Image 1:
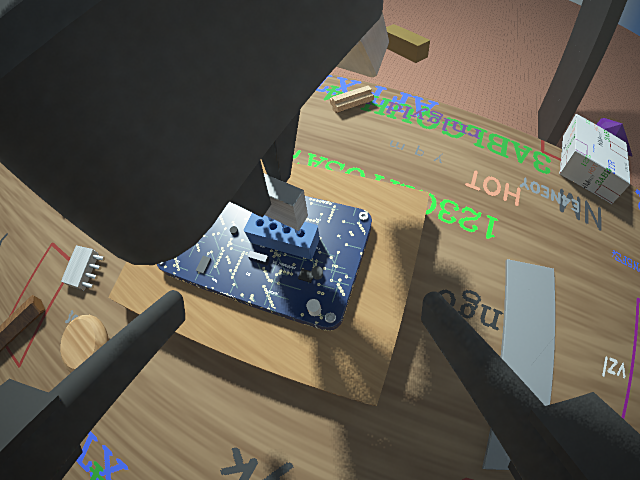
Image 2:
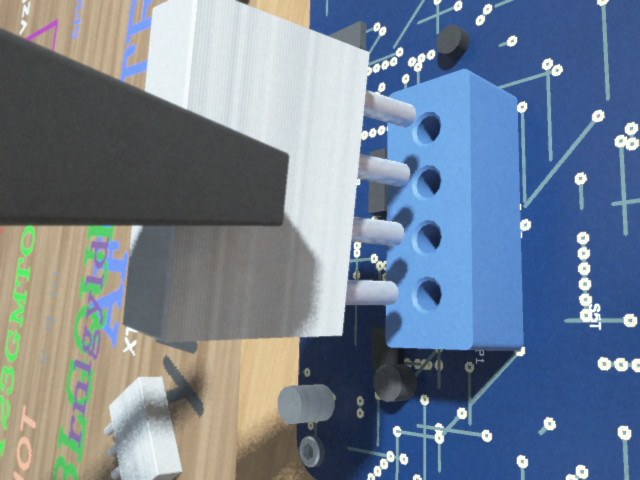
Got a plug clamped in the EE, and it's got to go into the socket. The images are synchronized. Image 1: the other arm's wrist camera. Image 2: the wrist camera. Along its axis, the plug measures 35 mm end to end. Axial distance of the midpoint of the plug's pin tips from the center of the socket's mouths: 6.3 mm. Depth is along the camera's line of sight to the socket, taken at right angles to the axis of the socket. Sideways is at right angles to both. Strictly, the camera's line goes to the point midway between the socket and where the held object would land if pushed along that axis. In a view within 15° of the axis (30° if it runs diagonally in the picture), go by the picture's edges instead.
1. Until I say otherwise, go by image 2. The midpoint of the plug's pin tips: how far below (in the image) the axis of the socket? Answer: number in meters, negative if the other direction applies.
0.000

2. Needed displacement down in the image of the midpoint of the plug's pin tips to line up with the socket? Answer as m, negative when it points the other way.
0.000

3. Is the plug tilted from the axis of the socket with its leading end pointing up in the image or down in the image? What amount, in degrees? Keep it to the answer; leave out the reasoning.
4° up

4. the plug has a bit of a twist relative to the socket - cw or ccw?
cw

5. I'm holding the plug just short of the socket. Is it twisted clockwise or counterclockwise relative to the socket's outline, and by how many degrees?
Clockwise, 9 degrees.

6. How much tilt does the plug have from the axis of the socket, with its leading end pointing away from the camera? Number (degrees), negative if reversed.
-1

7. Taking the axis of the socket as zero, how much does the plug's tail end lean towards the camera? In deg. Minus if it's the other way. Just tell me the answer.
-1
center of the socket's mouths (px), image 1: (279, 228)
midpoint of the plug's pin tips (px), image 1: (278, 222)
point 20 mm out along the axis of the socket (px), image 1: (272, 207)
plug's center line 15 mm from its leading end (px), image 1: (273, 207)
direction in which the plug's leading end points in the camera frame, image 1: [0.05, 0.42, 0.91]
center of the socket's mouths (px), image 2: (426, 210)
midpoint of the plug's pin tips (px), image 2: (398, 204)
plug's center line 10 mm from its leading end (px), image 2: (344, 195)
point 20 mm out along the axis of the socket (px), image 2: (325, 183)
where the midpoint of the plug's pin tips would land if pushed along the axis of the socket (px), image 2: (426, 212)
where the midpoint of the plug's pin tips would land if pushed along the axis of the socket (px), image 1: (280, 228)
